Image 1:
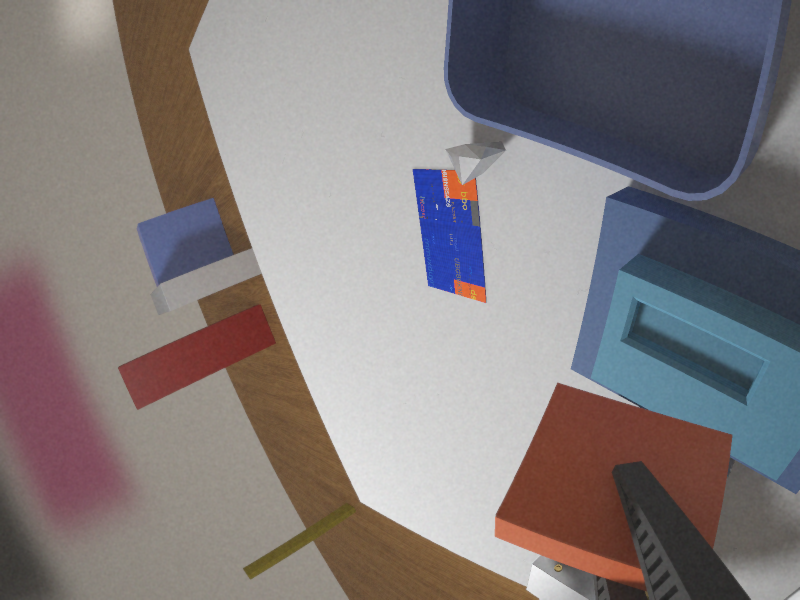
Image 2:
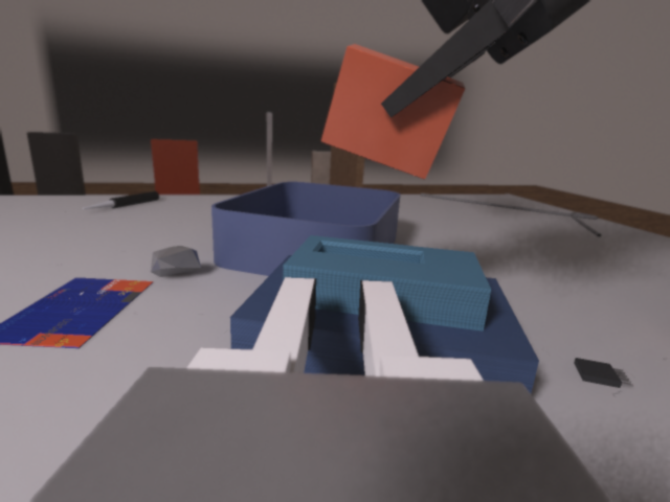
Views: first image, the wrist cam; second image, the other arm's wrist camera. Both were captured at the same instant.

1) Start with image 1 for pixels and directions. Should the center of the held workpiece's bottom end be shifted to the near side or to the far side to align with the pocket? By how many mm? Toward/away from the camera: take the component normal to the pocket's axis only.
1.0 mm to the far side
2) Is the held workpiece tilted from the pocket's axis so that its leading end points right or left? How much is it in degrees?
17° left
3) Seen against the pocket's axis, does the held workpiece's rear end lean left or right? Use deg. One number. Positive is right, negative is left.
+17
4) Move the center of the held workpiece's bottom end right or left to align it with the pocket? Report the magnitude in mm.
1.5 mm right
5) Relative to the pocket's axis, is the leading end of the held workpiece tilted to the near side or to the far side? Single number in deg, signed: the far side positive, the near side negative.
-10
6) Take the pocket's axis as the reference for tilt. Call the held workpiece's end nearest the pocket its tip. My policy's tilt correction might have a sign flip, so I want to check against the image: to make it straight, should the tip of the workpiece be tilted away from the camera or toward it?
The tip should be tilted away from the camera.
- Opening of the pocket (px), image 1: (692, 350)
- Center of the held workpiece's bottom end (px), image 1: (639, 424)
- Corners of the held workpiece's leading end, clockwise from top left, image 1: (557, 381), (732, 433), (711, 462), (552, 413)
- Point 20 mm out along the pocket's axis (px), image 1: (676, 377)
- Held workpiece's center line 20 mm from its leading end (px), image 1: (622, 481)
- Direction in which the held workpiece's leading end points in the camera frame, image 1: [0.51, -0.63, 0.58]
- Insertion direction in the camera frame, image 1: [0.75, -0.37, 0.56]
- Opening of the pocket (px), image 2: (369, 251)
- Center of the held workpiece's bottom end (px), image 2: (374, 155)
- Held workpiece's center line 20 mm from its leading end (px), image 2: (388, 118)
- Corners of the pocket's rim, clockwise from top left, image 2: (323, 241), (420, 251), (420, 262), (316, 250)
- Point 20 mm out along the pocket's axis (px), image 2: (372, 216)
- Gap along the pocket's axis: 51.6 mm
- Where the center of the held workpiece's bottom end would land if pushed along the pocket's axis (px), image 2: (367, 250)
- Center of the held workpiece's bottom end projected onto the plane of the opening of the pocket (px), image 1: (690, 347)
